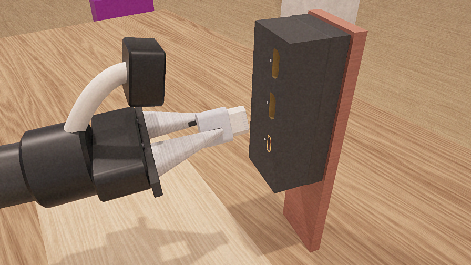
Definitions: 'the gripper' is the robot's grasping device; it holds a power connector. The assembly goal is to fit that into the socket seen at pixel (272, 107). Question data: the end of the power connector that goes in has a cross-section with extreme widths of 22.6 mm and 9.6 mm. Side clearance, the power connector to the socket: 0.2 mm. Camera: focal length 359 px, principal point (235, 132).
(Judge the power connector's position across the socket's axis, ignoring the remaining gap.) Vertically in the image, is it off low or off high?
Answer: Low
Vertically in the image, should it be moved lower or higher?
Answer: Higher
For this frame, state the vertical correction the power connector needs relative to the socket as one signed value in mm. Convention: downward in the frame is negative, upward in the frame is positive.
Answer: +5.5 mm
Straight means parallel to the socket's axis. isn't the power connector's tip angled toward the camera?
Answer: yes
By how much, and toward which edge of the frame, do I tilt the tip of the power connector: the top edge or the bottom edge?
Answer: 3° toward the bottom edge
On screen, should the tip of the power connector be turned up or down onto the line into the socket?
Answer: down
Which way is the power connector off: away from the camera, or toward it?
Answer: away
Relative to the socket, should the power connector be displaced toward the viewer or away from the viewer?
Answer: Toward the viewer
